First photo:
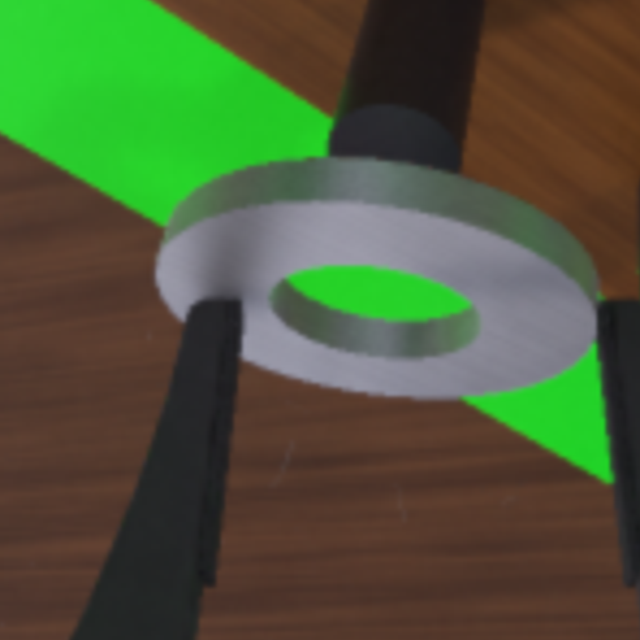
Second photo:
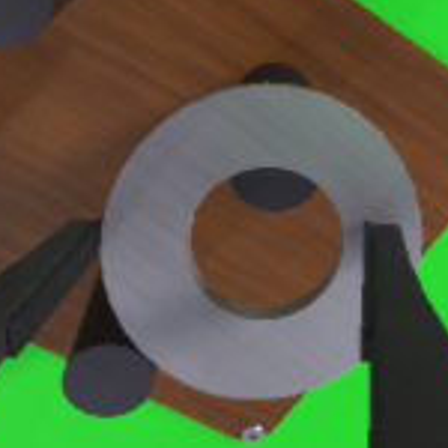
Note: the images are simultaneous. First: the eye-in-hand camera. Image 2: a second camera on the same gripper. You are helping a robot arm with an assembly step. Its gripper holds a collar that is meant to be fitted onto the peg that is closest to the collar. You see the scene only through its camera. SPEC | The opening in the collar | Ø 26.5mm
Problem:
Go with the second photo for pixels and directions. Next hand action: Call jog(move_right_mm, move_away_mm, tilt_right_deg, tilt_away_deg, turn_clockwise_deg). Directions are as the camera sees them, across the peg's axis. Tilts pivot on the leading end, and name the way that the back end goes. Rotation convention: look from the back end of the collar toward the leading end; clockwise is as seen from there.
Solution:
jog(1.8, -0.9, 1, 15, 0)
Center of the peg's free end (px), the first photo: (393, 159)
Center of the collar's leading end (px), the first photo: (381, 274)
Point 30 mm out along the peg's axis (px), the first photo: (357, 322)
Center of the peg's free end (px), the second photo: (276, 170)
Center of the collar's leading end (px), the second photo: (266, 234)
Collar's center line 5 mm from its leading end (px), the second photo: (266, 242)
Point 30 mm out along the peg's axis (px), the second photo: (277, 253)
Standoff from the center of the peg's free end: 0.0226 m
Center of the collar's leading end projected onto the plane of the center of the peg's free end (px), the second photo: (267, 174)
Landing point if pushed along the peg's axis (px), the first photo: (405, 155)
